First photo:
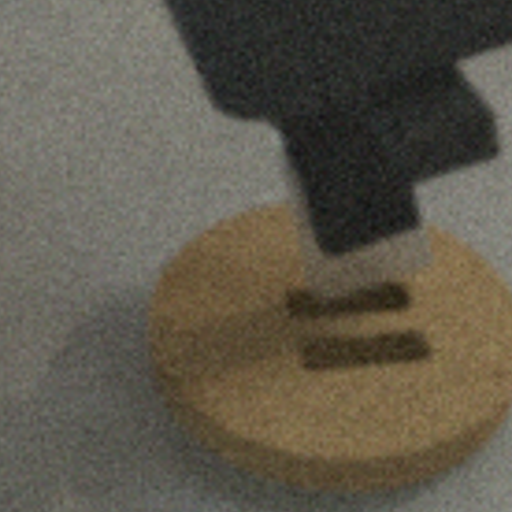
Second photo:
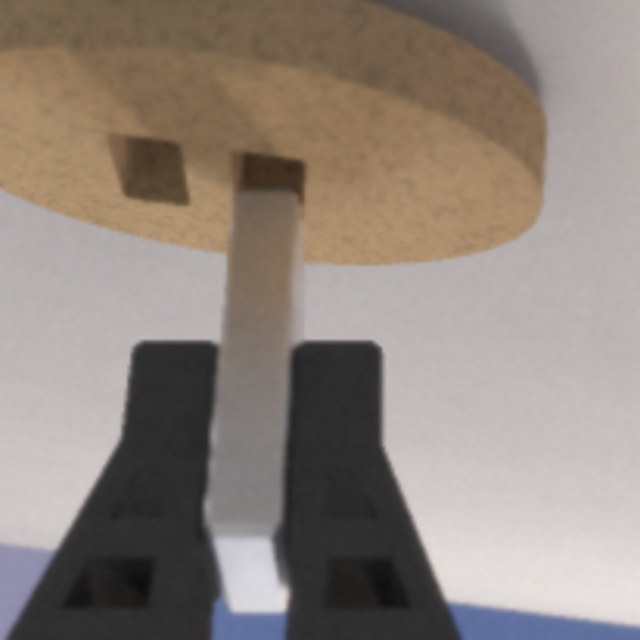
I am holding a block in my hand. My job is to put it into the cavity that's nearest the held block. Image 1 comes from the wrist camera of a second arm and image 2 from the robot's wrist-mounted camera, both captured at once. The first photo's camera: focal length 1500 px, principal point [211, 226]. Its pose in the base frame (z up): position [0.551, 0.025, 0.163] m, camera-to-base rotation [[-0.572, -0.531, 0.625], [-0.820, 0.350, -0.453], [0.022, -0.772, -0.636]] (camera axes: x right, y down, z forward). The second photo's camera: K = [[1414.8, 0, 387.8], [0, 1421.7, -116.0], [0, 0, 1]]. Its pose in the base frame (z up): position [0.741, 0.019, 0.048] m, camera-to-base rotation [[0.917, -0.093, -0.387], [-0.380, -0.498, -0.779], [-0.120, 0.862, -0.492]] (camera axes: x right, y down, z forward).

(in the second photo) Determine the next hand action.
Tilt the block's rear end 5° left and 15° farther from the camera, pivoting on its tip. Turn it 5° clockwise, as seen from its rear end. Move the block 1.0 mm left and 3.7 mm closer to the camera. Then guide it straight in.
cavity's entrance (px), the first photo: [347, 300]
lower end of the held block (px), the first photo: [372, 277]
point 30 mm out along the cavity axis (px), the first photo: [364, 142]
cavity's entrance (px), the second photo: [268, 188]
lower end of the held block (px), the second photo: [271, 237]
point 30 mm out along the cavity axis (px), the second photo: [209, 542]
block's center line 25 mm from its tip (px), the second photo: [254, 513]
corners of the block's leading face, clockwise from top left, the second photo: [241, 188], [290, 188], [299, 282], [254, 282]
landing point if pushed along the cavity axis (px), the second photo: [277, 201]
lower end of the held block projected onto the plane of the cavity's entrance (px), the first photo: [370, 294]
